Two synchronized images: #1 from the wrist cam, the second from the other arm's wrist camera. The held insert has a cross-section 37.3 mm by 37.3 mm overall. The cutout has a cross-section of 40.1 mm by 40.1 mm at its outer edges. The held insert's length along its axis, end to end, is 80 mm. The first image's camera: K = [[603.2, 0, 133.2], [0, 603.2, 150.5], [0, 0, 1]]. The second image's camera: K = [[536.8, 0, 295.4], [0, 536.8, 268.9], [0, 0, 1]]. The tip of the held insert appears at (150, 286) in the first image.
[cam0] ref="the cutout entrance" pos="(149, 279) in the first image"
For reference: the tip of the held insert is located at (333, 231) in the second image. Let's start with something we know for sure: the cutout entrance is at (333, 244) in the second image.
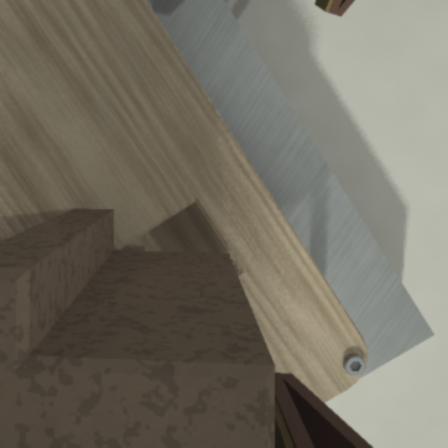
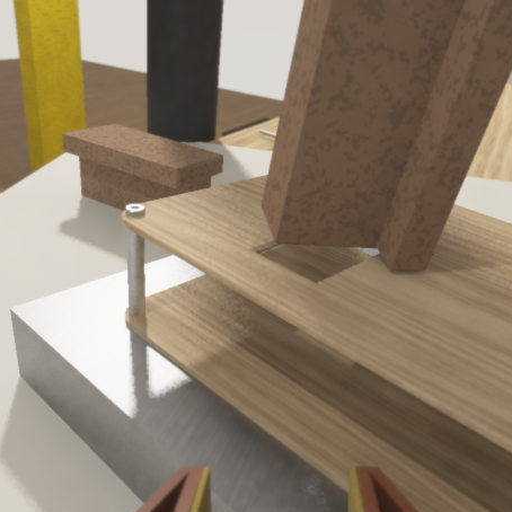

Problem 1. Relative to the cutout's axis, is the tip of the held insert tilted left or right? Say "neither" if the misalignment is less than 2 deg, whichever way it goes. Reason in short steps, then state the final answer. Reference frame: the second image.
Tip at (333, 231)
50 mm back along its center line: (392, 36)
If it were straight, that would be at (367, 29)
The difference has a component of 25.6 px right
At about 4.52 px/mm, that's 25.6 / 4.52 = 5.7 mm
Its rear end leans asin(5.7 / 50) = 7° that way, so its tip points left
=> Left
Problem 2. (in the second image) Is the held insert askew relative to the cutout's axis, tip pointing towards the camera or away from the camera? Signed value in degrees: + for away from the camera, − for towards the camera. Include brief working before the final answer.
If it were straight, the held insert would be seen about 67° from end-on
It's seen about 62° from end-on
Its rear end leans 67 - 62 = 5° towards the camera, so its tip points away from the camera
=> 5
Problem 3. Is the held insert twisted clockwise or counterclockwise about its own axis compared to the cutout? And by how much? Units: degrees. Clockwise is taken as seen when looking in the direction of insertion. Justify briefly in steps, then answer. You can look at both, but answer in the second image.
Across its tip, its midline runs from (271, 227) to (391, 234)
Matched to the cutout, that would run from (290, 248) to (369, 216)
So it's rolled about 33° clockwise
=> 33 deg clockwise
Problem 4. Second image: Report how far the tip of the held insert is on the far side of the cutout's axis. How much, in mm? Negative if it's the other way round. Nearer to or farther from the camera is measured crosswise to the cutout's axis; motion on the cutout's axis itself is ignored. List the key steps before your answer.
The second image: tip at (333, 231), cutout at (333, 244)
The first image: tip at (150, 286), cutout at (149, 279)
Let g be the gap along the axis, d the offset away from the second image's camera, and s the offset to the right in the second image
s ≈ -0.4 mm
In the second image it looks 3.5 mm out along the axis: 0.91 g + 0.41 d = 3.5
In the first image it looks 1.7 mm out along the axis: 0.33 g + 0.87 d - 0.37 s = 1.7
Solving: g = 3.7 mm, d = 0.4 mm
=> 0.4
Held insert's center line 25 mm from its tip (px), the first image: (142, 313)
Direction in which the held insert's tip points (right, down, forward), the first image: [0.09, 0.01, 1.00]
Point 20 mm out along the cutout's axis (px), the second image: (345, 173)
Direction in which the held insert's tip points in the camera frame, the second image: [-0.22, 0.81, 0.55]
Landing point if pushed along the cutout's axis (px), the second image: (331, 243)
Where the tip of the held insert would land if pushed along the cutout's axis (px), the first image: (150, 281)
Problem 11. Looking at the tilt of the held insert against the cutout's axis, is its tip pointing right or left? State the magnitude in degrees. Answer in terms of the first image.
4 deg right
